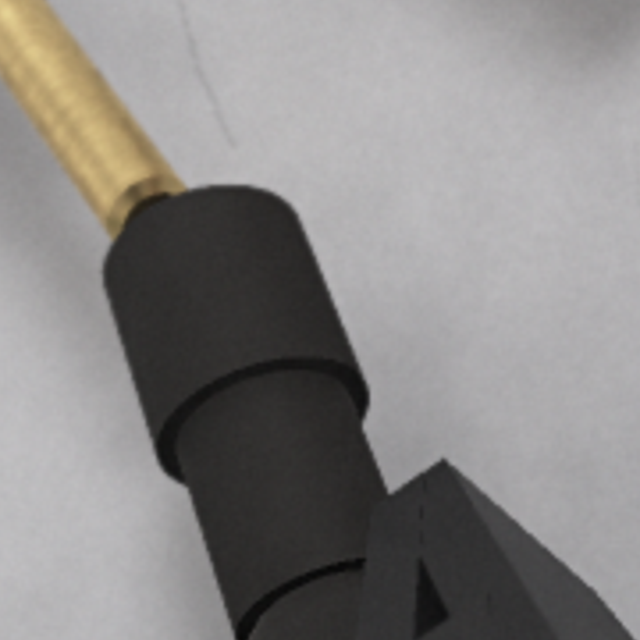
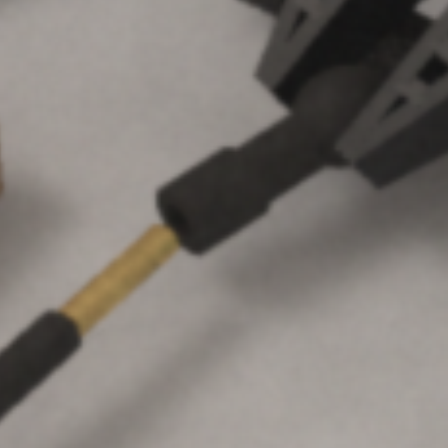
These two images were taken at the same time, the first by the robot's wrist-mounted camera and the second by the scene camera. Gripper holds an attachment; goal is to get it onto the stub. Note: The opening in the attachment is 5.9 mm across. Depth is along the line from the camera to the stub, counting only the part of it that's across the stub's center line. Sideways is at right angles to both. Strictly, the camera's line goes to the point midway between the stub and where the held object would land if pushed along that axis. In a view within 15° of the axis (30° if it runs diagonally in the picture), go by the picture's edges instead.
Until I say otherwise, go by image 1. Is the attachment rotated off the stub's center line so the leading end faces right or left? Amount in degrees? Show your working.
Leading end at (202, 254)
20 mm back along its center line: (304, 541)
If it were straight, that would be at (379, 495)
The difference has a component of 87.4 px left
At about 19.46 px/mm, that's 87.4 / 19.46 = 4.5 mm
Its rear end leans asin(4.5 / 20) = 13° that way, so its leading end points right
Answer: right, 13 deg
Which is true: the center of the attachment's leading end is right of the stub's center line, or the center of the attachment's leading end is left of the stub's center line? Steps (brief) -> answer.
Leading end at (202, 254), stub at (154, 220)
Gap along the axis ≈ 3.9 mm
Pushed straight on, it lands at (172, 213)
Its miss has a component of 19.3 px right
Scale that way ≈ 16.89 px/mm
Offset = 19.3 / 16.89 = 1.1 mm
Answer: right
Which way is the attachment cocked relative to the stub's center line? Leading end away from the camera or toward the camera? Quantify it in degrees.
0 deg
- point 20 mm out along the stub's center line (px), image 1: (320, 452)
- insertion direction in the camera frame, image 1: [-0.50, -0.68, 0.54]
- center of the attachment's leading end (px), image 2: (179, 222)
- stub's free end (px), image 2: (167, 236)
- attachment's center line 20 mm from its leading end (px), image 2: (282, 156)
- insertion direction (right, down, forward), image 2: [-0.61, 0.62, -0.50]
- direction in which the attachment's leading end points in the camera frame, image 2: [-0.76, 0.54, -0.36]
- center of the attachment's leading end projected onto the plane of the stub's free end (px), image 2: (162, 237)
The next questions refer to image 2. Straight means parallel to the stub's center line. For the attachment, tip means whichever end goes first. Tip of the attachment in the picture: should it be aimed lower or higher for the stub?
lower
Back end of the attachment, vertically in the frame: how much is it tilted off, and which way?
8°, down
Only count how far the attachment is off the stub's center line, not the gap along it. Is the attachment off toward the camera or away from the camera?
away from the camera
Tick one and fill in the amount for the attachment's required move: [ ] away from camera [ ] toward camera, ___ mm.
Toward camera, 1.2 mm
